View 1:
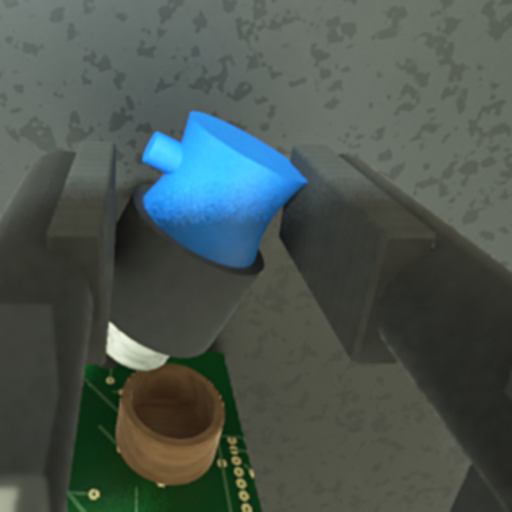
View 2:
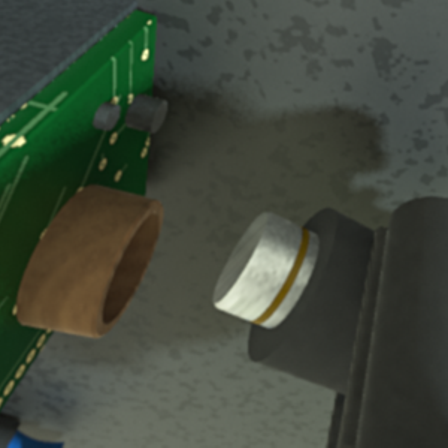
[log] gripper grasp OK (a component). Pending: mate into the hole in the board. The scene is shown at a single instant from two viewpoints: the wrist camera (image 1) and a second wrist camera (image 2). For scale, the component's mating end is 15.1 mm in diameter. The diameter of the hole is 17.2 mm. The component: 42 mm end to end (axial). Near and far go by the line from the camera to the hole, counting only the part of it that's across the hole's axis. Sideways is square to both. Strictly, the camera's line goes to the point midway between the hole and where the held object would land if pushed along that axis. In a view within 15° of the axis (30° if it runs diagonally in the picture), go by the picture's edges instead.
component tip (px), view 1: [130, 338]
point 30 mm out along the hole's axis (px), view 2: [318, 306]
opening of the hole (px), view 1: [173, 400]
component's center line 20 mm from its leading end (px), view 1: [182, 253]
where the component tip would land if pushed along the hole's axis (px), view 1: [120, 400]
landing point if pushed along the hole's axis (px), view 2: [131, 230]
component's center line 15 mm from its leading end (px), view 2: [324, 293]
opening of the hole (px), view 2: [133, 266]
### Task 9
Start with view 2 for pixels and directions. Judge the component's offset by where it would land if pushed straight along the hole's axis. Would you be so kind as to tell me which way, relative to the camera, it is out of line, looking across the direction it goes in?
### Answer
Toward the camera
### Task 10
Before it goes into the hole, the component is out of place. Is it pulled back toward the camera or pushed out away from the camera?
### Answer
Pulled back
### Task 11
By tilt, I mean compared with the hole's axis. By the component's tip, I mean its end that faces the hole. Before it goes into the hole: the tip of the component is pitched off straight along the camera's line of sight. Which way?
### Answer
Toward the lens
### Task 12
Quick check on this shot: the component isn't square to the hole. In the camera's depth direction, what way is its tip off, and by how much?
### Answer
Toward the camera, 16.4°
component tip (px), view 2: [240, 255]
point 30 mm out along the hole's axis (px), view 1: [200, 275]
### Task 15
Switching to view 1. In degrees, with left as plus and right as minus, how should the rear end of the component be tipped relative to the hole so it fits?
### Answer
+18.7°
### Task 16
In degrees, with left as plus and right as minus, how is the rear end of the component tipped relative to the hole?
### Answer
-18.7°
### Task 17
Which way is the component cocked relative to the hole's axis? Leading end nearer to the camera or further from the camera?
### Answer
nearer
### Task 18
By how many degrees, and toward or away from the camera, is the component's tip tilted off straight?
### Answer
3.7 degrees, toward the camera.
